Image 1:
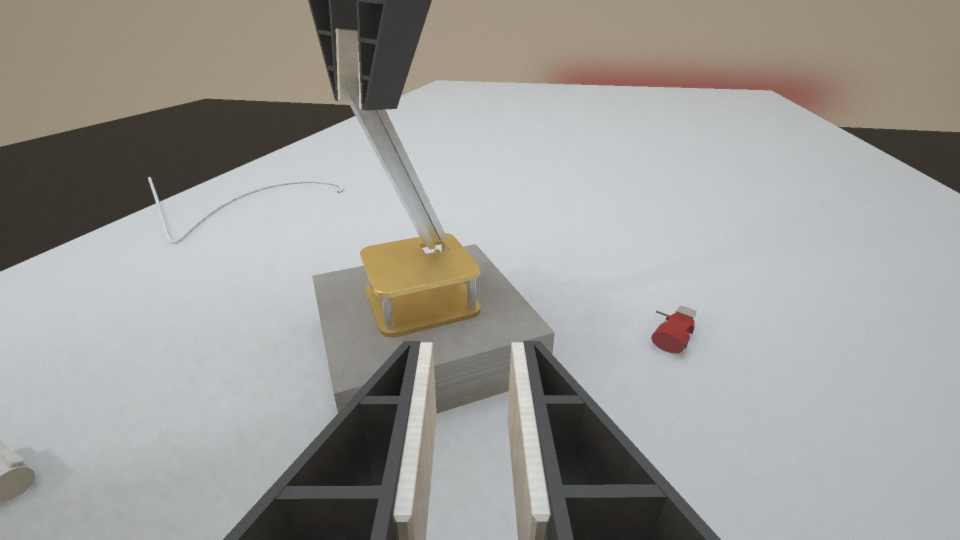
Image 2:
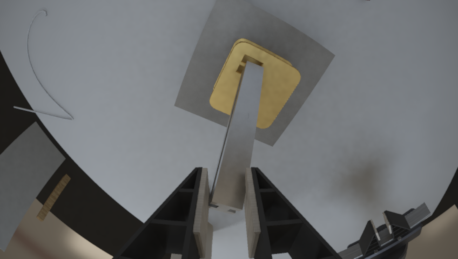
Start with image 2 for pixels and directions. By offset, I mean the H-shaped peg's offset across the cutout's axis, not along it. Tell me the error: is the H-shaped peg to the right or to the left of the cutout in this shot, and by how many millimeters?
To the right, 1.6 millimeters

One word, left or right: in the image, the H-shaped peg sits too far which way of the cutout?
right

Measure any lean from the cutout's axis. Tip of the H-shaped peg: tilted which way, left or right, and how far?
8.5° to the right

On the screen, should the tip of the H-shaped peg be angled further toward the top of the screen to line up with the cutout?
No

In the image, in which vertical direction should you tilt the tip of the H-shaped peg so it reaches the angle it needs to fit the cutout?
Down

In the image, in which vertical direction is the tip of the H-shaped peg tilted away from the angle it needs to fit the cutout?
Up

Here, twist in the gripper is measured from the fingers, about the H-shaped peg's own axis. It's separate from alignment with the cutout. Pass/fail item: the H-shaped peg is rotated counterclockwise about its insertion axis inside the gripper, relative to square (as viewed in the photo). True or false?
False
